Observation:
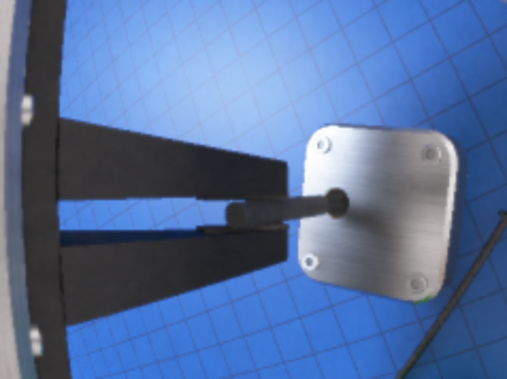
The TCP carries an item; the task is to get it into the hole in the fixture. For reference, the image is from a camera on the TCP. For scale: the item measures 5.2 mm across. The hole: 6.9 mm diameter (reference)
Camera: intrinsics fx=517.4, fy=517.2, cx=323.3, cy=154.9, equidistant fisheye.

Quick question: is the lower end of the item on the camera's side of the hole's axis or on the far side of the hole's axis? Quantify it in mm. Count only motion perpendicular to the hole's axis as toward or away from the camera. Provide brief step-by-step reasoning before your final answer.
Tip at (319, 205), hole at (335, 203)
Gap along the axis ≈ 2.6 mm
Pushed straight in, it lands at (325, 204)
Its miss has a component of 10.3 px away from the camera
Scale that way ≈ 3.65 px/mm
Offset = 10.3 / 3.65 = 2.8 mm
Answer: Far side, 2.8 mm
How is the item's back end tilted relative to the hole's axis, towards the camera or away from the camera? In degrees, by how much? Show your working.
If it were straight, the item would be seen about 30° from end-on
It's seen about 31° from end-on
Its back end leans 31 - 30 = 1° away from the camera, so its tip points towards the camera
Answer: Away, 1°
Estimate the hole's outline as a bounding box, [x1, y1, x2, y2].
[322, 188, 348, 217]
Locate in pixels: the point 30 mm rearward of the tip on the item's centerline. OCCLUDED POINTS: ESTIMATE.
(238, 214)
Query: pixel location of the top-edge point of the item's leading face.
(318, 194)
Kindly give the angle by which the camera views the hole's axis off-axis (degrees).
29°
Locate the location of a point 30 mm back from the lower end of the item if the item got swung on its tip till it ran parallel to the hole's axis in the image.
(238, 211)
